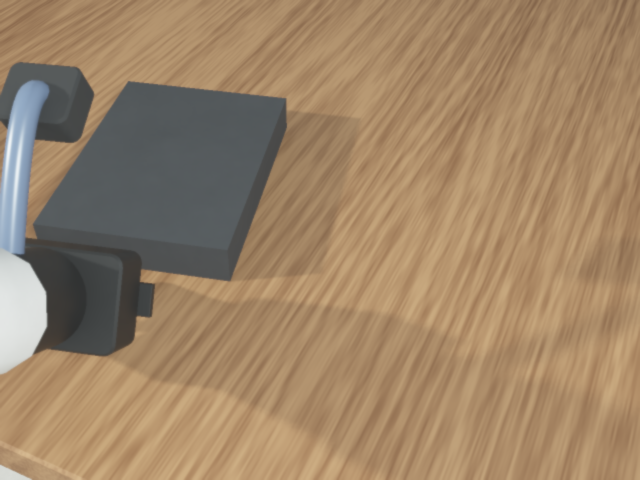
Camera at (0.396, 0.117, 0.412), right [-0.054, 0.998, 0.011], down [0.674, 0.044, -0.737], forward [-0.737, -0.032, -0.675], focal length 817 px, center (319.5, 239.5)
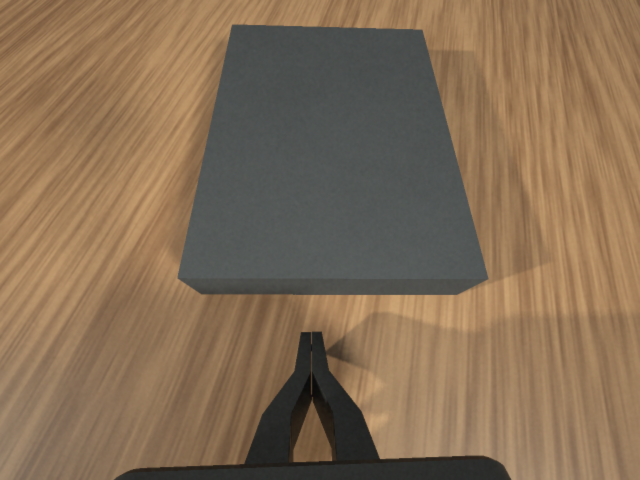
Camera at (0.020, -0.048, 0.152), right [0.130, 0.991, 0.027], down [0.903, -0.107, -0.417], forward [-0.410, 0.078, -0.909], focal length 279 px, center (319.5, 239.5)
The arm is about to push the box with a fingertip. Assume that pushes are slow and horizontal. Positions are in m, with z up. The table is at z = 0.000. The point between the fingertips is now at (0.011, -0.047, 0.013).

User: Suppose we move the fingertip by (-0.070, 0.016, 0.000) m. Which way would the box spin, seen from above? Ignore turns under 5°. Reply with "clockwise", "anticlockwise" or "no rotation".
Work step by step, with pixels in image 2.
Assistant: The push goes from (311, 346) to (324, 213).
In image 2, it goes mostly up.
The center of mass is at (329, 141).
The push's line passes through the center of mass.
Pushing up, through the center of mass, slides it with almost no turn.
Answer: no rotation
